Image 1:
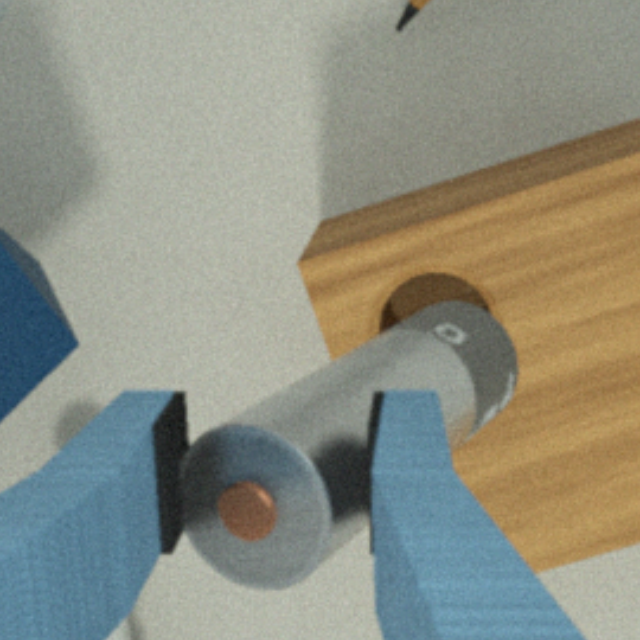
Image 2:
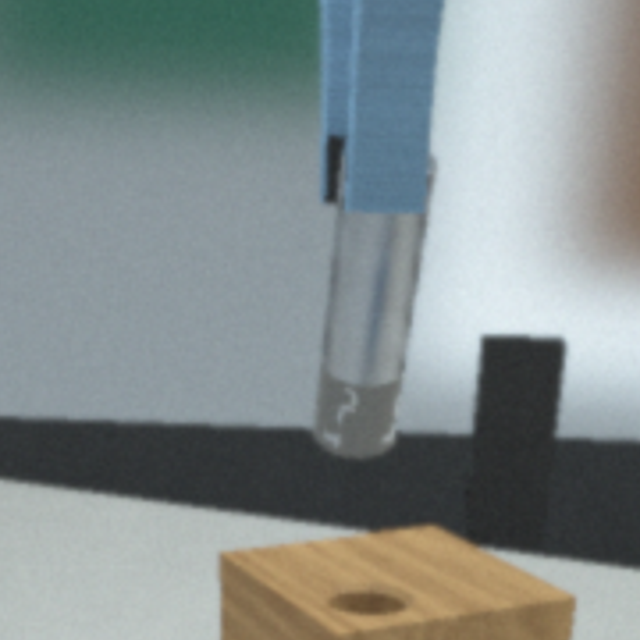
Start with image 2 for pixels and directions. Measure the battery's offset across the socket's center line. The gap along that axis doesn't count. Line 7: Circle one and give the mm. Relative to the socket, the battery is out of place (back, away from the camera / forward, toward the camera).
Back, away from the camera, 3.0 mm

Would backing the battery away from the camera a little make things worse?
Yes

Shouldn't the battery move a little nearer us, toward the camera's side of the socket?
Yes

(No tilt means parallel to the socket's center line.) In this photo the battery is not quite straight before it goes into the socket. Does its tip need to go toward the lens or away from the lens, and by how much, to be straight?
Toward the lens, 20°

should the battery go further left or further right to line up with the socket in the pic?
further right

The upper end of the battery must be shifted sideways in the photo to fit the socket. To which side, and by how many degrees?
Left, 4°

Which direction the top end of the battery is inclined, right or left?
It is inclined to the right.

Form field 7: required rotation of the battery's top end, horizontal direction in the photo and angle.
Left, 4°
